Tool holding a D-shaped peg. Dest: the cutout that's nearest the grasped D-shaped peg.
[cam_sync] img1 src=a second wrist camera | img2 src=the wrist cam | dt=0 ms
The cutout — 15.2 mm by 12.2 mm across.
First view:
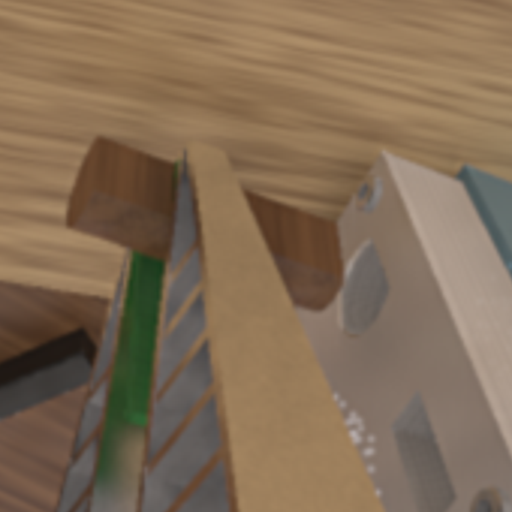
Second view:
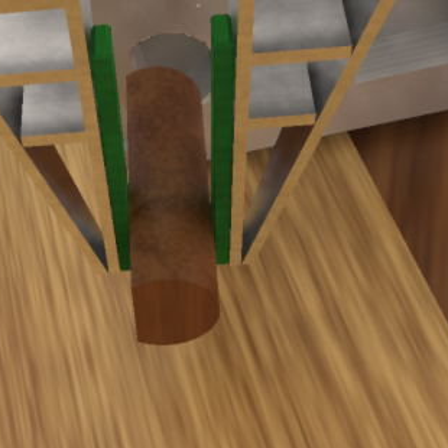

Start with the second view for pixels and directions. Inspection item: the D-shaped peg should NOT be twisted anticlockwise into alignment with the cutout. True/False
False

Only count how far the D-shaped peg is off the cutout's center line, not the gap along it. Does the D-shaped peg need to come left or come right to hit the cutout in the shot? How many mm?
Right, 2.4 mm

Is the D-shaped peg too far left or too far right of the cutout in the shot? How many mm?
Left, 2.4 mm

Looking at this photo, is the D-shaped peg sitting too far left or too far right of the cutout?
It's sitting too far left.

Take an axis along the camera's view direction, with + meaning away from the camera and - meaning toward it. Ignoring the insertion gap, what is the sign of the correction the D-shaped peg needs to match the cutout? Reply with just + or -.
+
